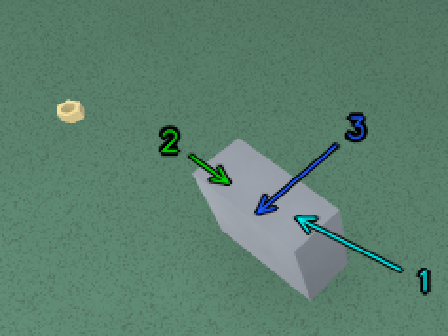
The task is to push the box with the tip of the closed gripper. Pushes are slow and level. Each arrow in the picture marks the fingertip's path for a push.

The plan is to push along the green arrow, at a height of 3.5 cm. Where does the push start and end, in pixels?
From [191, 156] to [227, 182]

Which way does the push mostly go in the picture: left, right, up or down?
right

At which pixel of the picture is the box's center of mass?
[275, 221]

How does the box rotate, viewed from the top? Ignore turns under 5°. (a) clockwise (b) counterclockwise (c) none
c
